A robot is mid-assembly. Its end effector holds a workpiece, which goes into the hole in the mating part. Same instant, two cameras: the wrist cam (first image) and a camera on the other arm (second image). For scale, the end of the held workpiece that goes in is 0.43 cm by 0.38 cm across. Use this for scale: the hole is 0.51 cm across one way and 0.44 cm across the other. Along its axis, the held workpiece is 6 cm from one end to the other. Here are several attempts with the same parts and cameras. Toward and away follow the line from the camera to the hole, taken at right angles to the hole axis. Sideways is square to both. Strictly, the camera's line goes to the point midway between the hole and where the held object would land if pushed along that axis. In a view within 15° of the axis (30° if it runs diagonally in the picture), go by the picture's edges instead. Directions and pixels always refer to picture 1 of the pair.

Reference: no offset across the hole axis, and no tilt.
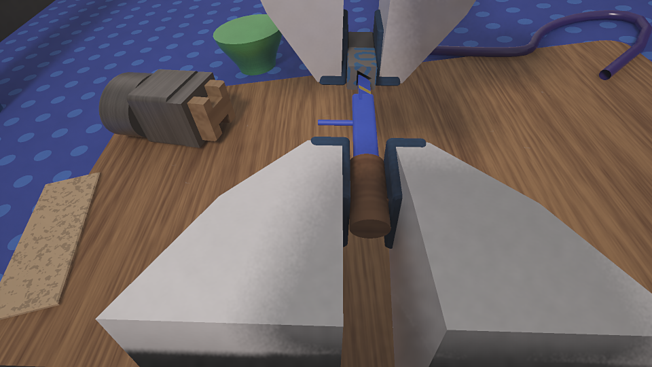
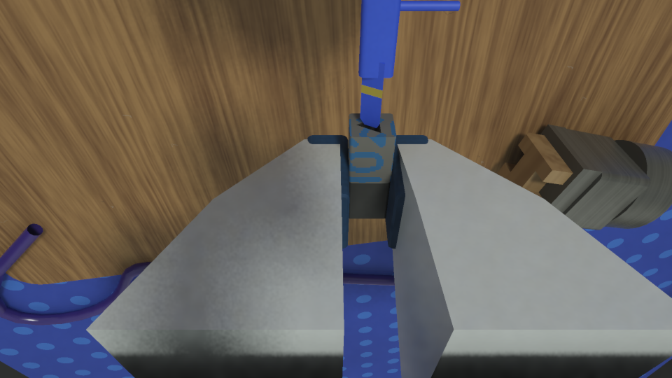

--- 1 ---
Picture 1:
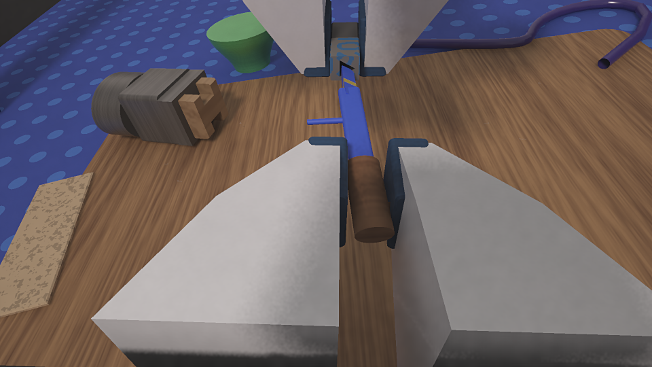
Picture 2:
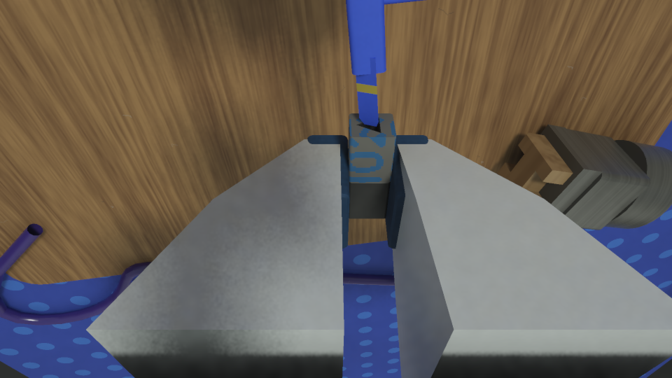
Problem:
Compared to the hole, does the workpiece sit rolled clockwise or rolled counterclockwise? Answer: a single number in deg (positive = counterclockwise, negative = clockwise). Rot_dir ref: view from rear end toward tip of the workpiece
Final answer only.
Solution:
-1

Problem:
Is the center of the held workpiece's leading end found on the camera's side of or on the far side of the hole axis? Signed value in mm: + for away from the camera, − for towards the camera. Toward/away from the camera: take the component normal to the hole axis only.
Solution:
0.0
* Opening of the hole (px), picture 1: (344, 68)
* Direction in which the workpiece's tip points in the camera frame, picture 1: [-0.08, -0.78, 0.63]

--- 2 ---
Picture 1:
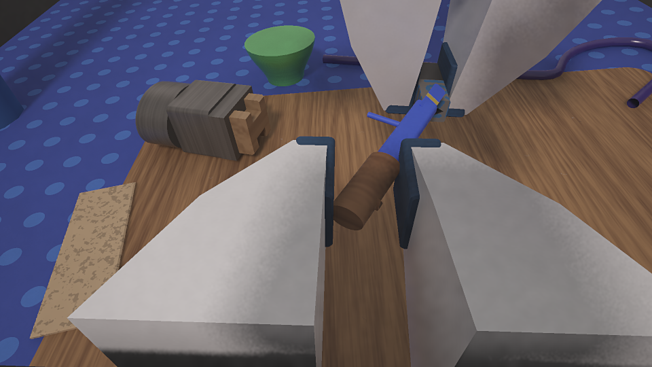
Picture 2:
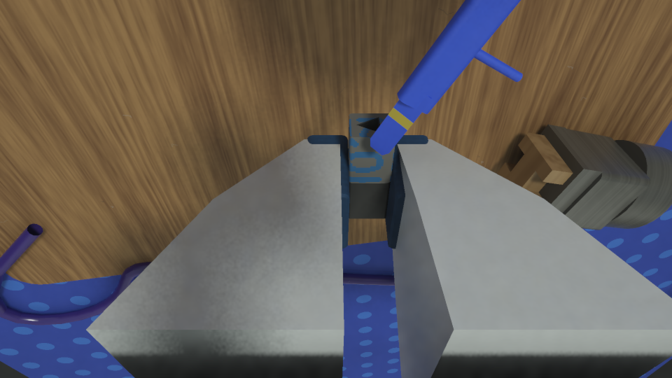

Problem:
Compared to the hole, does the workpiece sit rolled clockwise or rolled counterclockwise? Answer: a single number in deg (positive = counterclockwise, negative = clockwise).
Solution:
3

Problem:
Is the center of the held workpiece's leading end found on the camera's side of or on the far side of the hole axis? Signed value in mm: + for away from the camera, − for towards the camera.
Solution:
-8.0
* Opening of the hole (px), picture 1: (433, 111)
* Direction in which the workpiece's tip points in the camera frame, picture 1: [0.51, -0.61, 0.60]

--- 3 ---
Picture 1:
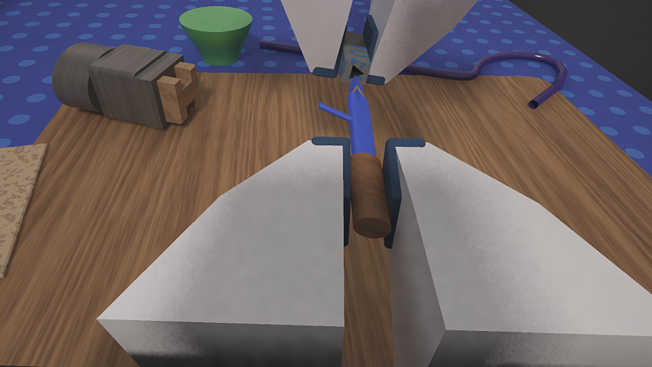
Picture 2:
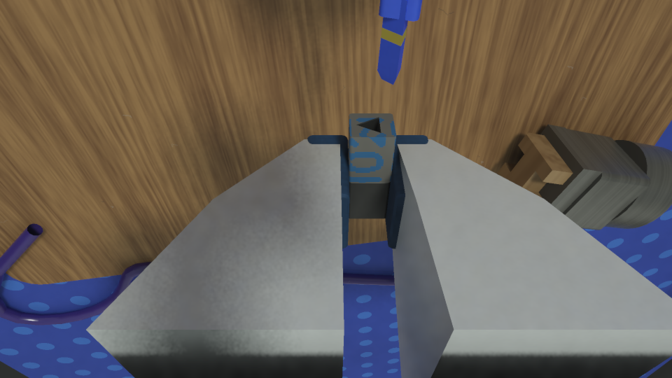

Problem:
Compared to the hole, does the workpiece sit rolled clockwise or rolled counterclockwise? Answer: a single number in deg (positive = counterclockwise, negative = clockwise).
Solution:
-17

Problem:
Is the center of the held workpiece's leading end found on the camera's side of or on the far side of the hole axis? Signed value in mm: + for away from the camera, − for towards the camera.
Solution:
-4.4
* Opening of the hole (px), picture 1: (355, 72)
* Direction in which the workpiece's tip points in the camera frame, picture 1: [-0.01, -0.71, 0.70]
